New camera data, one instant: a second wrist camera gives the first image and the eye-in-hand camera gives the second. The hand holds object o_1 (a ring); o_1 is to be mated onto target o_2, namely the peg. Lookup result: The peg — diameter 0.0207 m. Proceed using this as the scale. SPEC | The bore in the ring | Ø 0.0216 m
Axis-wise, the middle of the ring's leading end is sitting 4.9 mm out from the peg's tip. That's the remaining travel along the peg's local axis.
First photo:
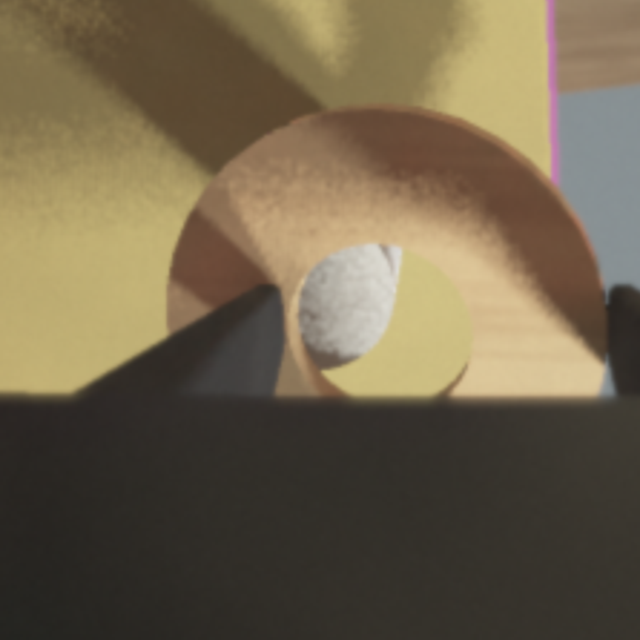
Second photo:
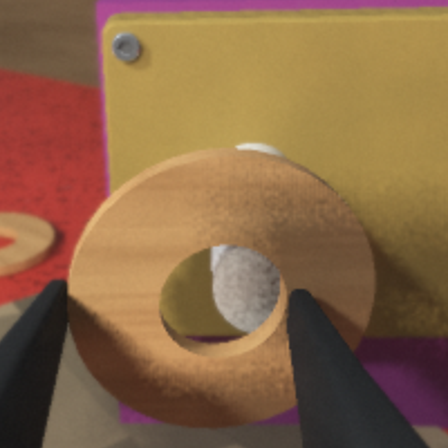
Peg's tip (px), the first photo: x=310, y=292
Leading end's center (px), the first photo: x=386, y=321
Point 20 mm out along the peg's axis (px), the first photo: x=288, y=348
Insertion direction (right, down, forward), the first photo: [0.00, -0.31, 0.95]
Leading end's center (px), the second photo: x=219, y=290
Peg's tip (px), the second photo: x=270, y=288
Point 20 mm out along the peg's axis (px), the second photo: x=282, y=354
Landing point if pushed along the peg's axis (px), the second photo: x=218, y=276
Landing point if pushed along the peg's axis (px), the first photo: x=388, y=308
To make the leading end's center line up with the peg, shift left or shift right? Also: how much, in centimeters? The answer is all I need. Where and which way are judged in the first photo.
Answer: Left, 0.97 cm
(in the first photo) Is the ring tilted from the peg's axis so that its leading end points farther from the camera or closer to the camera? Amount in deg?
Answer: Closer, 4 degrees
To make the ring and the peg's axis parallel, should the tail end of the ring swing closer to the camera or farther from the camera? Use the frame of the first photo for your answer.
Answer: Closer
